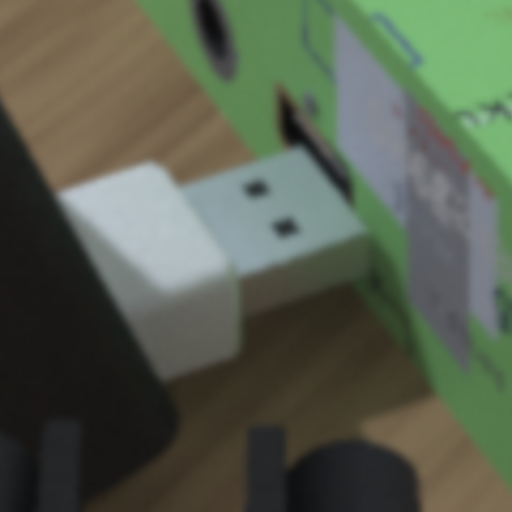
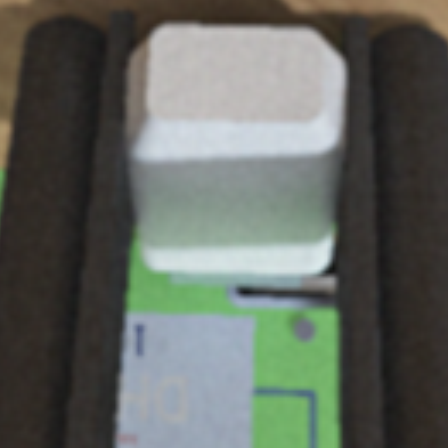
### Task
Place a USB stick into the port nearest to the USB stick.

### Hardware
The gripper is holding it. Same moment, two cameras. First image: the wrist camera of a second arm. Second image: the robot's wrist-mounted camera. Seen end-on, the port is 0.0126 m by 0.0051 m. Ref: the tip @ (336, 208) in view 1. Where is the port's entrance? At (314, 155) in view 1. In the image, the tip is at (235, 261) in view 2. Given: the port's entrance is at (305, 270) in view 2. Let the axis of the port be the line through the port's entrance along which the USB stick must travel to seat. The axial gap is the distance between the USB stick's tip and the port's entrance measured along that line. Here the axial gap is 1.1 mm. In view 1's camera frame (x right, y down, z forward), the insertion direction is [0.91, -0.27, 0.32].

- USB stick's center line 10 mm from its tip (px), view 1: (222, 247)
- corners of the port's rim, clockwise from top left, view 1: (279, 88), (348, 175), (350, 224), (281, 136)
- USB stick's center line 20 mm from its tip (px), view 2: (235, 189)
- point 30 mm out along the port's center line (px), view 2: (317, 159)
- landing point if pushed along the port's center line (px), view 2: (235, 264)
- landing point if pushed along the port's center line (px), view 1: (349, 204)
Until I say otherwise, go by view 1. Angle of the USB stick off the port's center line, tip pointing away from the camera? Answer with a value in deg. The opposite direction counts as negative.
0
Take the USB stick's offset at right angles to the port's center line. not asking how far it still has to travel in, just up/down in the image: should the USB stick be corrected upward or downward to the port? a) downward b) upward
b
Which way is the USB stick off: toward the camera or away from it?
Toward the camera, 4.4 mm.
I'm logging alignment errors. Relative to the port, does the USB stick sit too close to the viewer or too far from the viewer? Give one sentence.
It sits too close to the viewer.
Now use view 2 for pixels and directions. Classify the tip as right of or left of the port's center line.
left
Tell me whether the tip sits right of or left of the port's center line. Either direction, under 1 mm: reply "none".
left
